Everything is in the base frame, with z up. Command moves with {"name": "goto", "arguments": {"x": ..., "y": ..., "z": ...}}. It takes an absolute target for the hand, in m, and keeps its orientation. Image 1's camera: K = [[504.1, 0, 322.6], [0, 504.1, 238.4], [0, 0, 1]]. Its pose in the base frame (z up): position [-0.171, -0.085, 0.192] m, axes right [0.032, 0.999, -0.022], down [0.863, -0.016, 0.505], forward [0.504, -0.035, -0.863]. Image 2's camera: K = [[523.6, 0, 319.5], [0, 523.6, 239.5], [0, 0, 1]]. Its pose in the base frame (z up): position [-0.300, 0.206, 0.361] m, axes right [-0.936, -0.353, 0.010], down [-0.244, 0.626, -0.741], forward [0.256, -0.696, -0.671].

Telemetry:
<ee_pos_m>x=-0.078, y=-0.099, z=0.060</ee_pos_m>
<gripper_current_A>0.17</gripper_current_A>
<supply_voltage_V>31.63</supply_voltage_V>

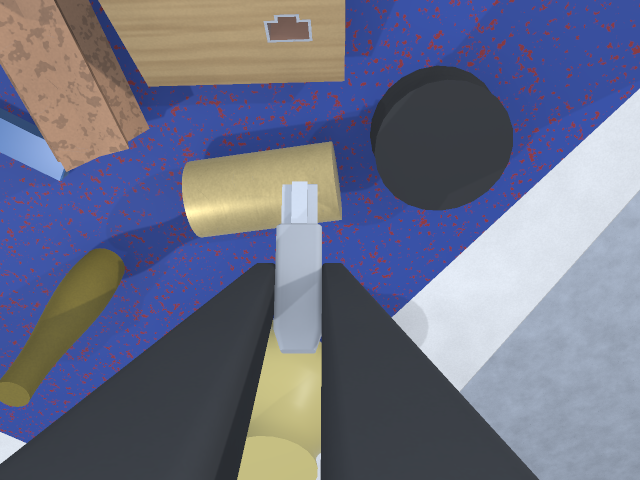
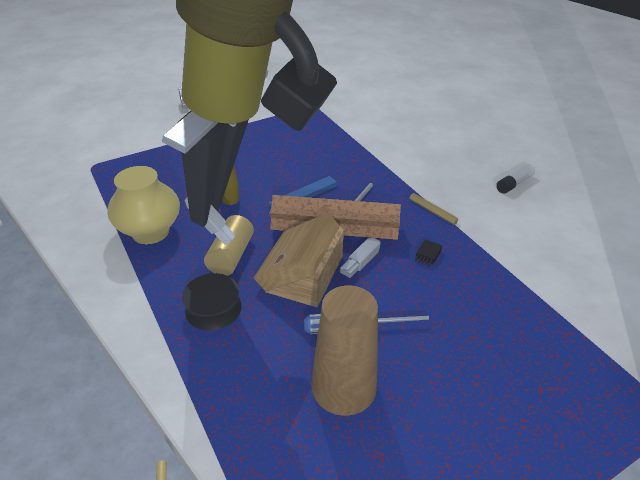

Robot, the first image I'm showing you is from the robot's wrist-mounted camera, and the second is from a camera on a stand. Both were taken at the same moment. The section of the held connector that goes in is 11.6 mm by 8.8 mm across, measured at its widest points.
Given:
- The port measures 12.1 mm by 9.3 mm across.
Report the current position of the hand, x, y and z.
x=-0.078, y=-0.099, z=0.060

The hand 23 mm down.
{"name": "goto", "arguments": {"x": -0.078, "y": -0.099, "z": 0.037}}
